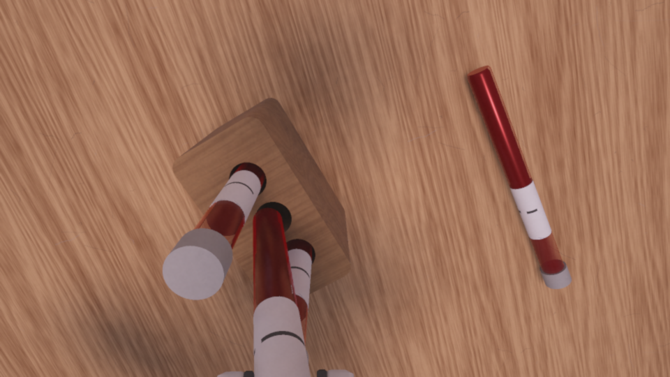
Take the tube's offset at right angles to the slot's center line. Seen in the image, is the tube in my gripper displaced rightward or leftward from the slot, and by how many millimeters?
Leftward, 1.7 mm

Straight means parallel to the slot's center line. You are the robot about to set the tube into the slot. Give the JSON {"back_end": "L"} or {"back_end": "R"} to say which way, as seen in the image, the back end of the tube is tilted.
{"back_end": "R"}

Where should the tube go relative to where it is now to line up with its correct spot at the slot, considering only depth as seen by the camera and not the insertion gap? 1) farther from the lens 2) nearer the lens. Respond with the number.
2

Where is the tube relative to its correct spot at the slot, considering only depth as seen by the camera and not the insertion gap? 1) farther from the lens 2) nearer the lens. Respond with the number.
1

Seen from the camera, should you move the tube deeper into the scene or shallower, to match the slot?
Shallower
